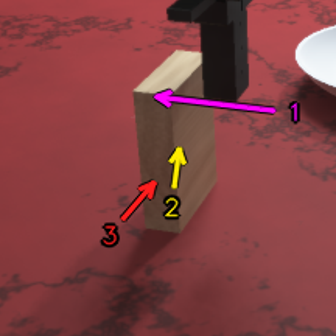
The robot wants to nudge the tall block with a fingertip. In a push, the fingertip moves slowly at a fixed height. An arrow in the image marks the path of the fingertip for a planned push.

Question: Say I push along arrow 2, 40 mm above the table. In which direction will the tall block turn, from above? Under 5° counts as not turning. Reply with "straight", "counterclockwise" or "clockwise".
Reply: straight
